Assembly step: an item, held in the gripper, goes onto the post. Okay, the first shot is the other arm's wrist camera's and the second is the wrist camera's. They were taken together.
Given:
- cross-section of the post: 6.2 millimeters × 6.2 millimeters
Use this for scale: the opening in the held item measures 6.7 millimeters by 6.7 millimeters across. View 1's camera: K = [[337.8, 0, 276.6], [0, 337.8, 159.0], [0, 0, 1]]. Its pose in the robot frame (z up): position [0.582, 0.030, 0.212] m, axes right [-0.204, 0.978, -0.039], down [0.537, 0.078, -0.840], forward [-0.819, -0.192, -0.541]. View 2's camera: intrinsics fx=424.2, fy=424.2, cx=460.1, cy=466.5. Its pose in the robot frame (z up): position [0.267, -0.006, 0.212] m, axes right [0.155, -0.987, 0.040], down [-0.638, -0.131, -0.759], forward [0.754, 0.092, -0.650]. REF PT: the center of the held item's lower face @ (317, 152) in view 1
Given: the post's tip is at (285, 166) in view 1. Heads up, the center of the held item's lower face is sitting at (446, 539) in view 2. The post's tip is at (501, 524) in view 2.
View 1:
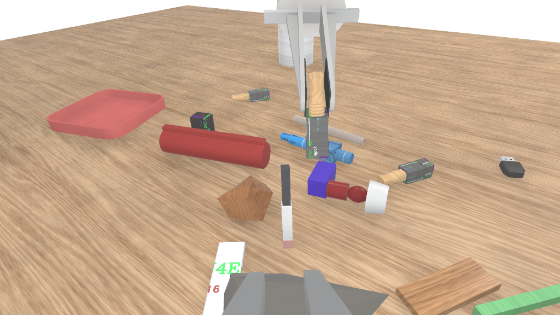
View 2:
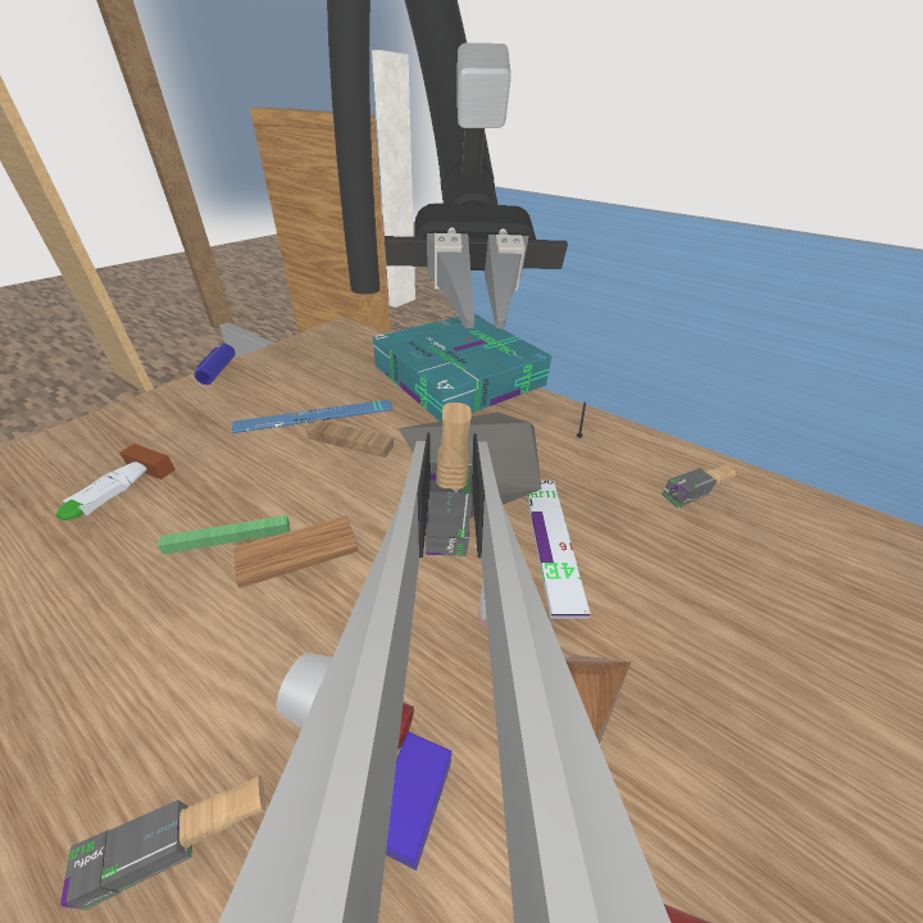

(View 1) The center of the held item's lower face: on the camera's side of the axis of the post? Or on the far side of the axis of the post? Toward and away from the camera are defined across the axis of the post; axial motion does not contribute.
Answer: far side

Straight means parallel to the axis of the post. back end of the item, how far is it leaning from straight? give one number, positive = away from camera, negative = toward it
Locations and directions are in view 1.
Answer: -1.7°

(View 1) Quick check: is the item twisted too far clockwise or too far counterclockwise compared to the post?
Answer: clockwise

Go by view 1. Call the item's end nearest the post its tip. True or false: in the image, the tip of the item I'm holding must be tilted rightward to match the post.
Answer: False

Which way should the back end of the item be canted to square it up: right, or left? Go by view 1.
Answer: It should be canted right.
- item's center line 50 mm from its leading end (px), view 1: (316, 87)
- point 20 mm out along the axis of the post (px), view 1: (284, 142)
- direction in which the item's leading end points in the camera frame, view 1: [0.08, 0.82, 0.56]
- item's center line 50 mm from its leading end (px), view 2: (455, 434)
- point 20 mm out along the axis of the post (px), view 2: (506, 489)
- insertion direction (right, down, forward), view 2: [-0.04, 0.76, 0.65]
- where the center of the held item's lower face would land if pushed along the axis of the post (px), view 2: (446, 546)
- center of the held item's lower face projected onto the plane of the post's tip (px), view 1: (316, 157)
